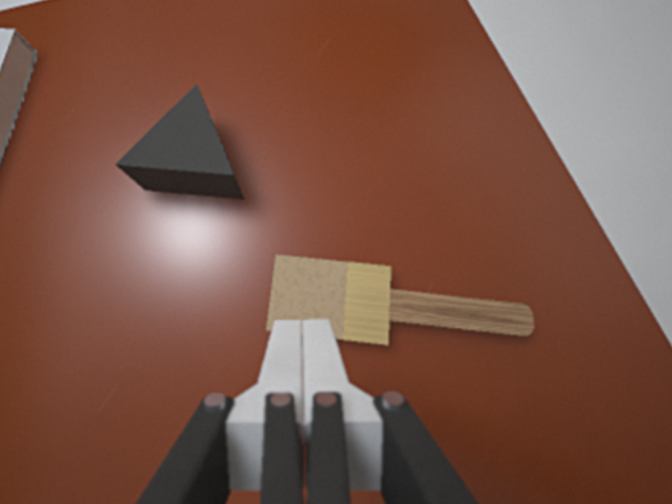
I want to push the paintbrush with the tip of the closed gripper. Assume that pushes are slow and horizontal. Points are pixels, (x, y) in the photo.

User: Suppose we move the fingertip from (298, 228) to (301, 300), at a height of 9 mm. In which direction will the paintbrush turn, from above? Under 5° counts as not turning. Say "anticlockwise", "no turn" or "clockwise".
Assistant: anticlockwise
